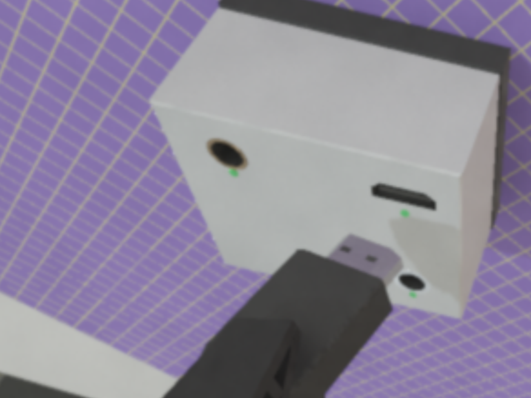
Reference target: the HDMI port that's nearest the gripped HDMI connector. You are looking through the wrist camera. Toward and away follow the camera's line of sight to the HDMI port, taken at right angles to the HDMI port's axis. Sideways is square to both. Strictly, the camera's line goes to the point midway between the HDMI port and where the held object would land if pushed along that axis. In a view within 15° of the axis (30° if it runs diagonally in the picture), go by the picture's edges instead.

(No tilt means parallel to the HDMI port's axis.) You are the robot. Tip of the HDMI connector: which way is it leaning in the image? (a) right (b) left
a
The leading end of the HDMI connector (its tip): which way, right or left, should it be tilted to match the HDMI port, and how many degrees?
Left, 14.9°
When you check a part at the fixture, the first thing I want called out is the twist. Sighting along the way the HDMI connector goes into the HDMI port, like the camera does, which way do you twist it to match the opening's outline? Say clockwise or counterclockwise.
clockwise
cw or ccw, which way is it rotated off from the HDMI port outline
ccw
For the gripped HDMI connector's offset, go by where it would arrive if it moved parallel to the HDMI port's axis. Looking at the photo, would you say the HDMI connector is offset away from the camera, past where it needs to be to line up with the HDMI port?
Yes
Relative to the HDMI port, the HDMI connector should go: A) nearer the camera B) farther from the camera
A
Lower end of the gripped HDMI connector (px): (373,247)
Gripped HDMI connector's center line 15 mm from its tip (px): (328,299)
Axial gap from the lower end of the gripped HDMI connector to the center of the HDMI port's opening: 1.41 cm
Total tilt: 15.5 degrees
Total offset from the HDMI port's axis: 0.22 cm
